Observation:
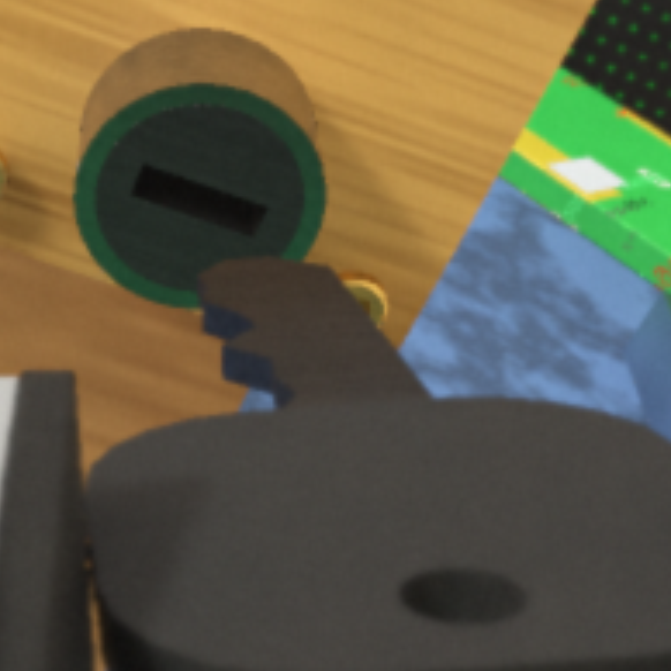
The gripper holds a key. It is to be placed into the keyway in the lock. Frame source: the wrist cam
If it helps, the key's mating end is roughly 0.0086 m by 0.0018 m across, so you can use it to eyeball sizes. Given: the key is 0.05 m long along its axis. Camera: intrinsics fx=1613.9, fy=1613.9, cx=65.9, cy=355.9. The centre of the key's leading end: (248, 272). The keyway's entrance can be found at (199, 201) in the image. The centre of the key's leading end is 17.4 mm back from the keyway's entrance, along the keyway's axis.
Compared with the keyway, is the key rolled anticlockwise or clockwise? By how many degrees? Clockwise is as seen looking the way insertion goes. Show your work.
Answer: Across its leading end, its midline runs from (226, 274) to (269, 271)
Matched to the keyway, that would run from (227, 266) to (268, 279)
So it's rolled about 23° anticlockwise
Final answer: 23° anticlockwise
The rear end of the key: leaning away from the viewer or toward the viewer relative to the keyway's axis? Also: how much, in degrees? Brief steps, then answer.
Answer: Leading end at (248, 272)
30 mm back along its center line: (357, 457)
If it were straight, that would be at (275, 612)
The difference has a component of 134.6 px toward the viewer
At about 18.51 px/mm, that's 134.6 / 18.51 = 7.3 mm
Its rear end leans asin(7.3 / 30) = 14° that way, so its leading end points away from the viewer
Final answer: 14° toward
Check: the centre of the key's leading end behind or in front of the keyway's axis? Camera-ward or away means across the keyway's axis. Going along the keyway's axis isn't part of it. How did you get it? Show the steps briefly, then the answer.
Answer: Leading end at (248, 272), keyway at (199, 201)
Gap along the axis ≈ 17.4 mm
Pushed straight in, it lands at (237, 147)
Its miss has a component of 51.1 px toward the viewer
Scale that way ≈ 13.13 px/mm
Offset = 51.1 / 13.13 = 3.9 mm
Final answer: in front
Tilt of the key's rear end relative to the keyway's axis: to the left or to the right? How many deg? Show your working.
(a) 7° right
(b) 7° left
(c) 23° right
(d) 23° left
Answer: Leading end at (248, 272)
30 mm back along its center line: (357, 457)
If it were straight, that would be at (275, 612)
The difference has a component of 86.6 px to the right
At about 23.84 px/mm, that's 86.6 / 23.84 = 3.6 mm
Its rear end leans asin(3.6 / 30) = 7° that way, so its leading end points to the left
Final answer: a
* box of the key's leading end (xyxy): [226, 256, 270, 289]
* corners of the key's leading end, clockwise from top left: (226, 259), (269, 256), (270, 286), (226, 289)
